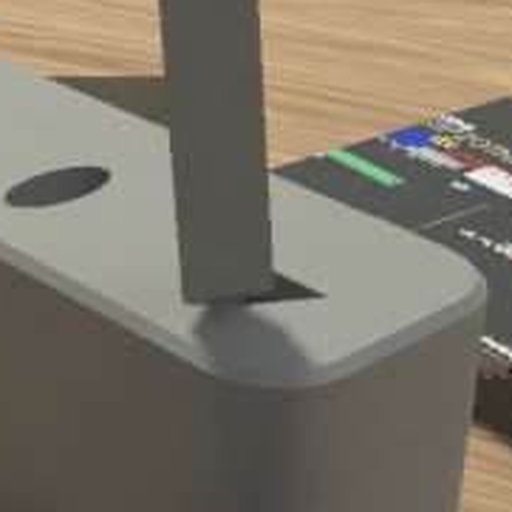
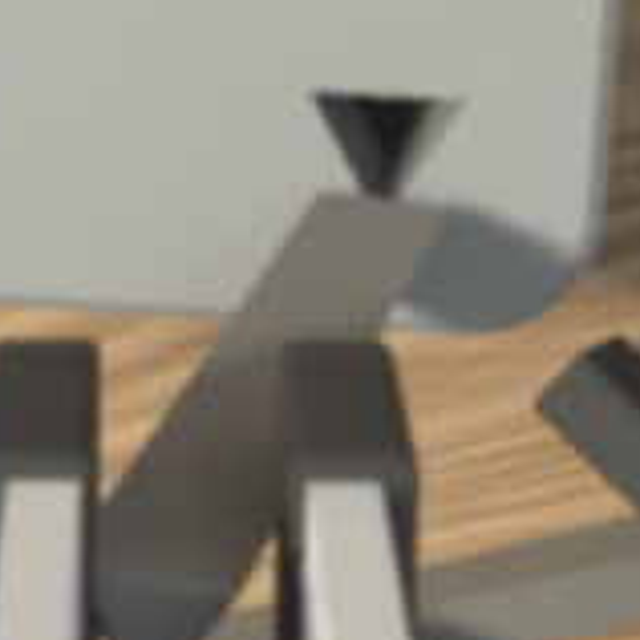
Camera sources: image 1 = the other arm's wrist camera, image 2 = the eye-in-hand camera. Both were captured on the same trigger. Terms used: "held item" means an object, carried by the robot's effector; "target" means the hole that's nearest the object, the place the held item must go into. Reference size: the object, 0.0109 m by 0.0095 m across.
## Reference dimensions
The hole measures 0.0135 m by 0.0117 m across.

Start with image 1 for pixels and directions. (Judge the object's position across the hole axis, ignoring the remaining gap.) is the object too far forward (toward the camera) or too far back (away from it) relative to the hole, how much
too far forward, 5.6 mm
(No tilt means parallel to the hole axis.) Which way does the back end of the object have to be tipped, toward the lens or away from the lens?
Toward the lens
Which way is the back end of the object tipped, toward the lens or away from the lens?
Away from the lens
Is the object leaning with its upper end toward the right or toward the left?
Its upper end is leaning toward the left.
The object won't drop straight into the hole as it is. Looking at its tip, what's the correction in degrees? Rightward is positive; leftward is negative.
-6°
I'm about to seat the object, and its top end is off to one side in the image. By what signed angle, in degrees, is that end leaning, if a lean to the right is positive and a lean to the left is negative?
-6°
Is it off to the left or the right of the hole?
left
